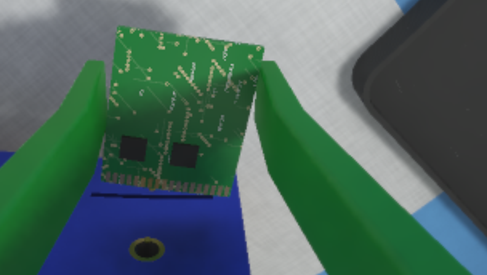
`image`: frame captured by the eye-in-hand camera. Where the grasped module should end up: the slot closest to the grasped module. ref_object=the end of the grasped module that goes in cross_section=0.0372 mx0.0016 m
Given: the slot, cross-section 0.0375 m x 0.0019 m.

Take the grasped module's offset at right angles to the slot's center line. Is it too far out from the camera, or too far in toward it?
Too far in toward the camera, 7.1 mm.

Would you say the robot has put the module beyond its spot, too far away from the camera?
No

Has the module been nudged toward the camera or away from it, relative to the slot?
Toward it

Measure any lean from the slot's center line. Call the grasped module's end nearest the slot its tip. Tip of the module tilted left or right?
Left

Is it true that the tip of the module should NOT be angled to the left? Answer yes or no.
yes

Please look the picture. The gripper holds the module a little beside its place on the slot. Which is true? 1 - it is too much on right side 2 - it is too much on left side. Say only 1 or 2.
1

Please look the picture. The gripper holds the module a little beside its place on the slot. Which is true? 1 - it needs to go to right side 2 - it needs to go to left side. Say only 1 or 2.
2

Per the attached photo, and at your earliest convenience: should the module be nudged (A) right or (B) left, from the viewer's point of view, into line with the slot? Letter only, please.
B
